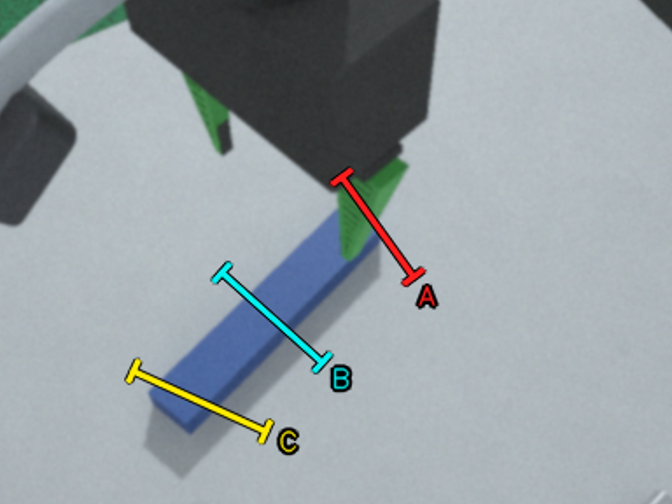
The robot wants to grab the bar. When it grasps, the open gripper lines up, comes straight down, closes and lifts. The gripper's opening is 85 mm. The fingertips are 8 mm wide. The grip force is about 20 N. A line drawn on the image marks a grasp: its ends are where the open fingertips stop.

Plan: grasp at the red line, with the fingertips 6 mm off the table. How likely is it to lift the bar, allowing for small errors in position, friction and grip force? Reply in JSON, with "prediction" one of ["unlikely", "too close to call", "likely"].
{"prediction": "unlikely"}
